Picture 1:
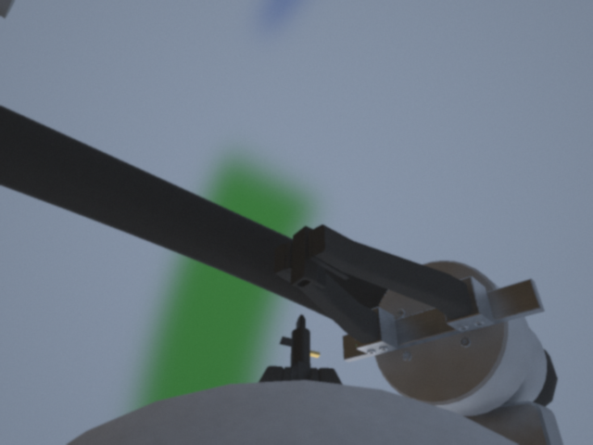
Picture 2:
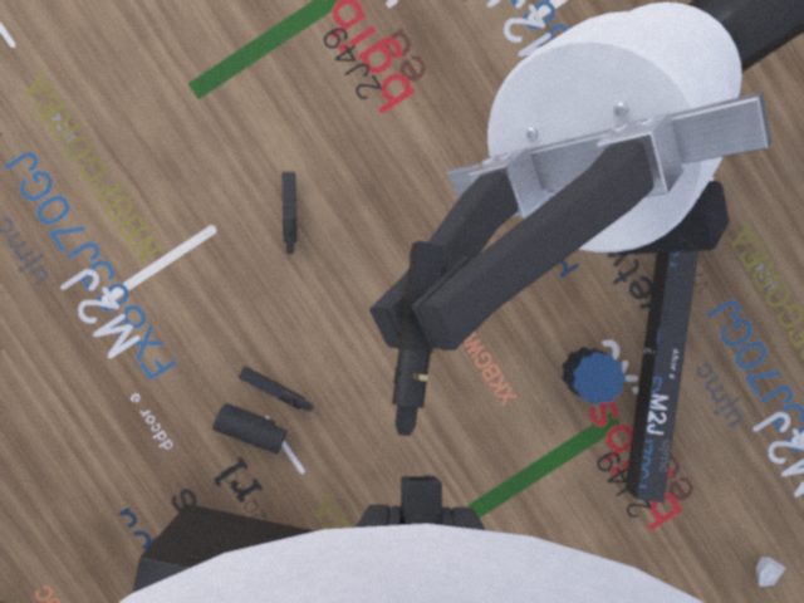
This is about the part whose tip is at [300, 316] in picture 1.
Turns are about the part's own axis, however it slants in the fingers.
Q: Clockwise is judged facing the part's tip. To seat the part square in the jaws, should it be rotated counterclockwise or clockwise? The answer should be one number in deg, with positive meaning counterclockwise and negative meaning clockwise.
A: -22.5
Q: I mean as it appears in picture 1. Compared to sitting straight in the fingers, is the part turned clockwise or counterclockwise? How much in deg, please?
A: Clockwise, 22.5 degrees
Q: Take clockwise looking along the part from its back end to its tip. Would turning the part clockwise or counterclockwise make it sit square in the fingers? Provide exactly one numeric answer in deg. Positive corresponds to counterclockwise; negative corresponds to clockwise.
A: 22.5
